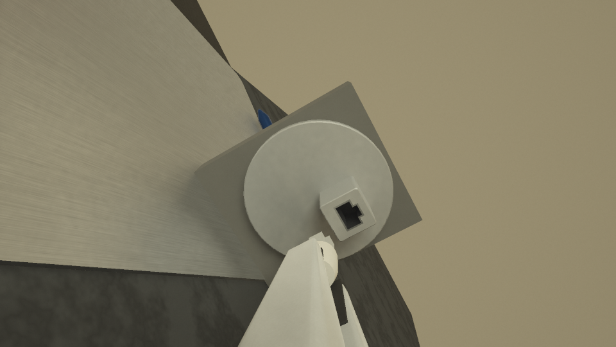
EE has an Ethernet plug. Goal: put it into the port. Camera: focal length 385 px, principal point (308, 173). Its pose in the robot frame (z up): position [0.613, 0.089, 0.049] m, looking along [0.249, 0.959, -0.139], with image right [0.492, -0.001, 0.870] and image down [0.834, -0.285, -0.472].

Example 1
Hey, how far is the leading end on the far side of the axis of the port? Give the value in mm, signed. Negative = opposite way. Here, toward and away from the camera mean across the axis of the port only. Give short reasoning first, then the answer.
Leading end at (321, 245), port at (348, 215)
Gap along the axis ≈ 0.9 mm
Pushed straight in, it lands at (321, 244)
Its miss has a component of 24.3 px further from the camera
Scale that way ≈ 1.99 px/mm
Offset = 24.3 / 1.99 = 12.2 mm
=> 12.2

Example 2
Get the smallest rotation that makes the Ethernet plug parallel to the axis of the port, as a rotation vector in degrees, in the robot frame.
[0, 0, 8]

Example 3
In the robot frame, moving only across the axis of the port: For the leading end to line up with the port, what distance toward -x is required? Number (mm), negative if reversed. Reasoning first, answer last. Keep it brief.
Move to the right ≈ 14.4 mm, along [0.35, 0.00, 0.94]
Move further from the camera ≈ -12.3 mm, along [0.94, 0.00, -0.35]
x: 14.4 × 0.35 + -12.3 × 0.94 = -6.5 mm
=> 6.5

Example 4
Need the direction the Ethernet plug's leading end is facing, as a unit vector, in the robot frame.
[0.14, 0.99, 0.00]

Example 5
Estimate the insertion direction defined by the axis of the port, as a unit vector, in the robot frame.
[0.01, 1.00, 0.00]

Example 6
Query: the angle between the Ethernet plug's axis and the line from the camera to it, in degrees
20°

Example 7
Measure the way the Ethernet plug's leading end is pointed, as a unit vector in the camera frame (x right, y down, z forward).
[0.06, -0.17, 0.98]

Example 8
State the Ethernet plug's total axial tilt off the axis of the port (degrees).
8°
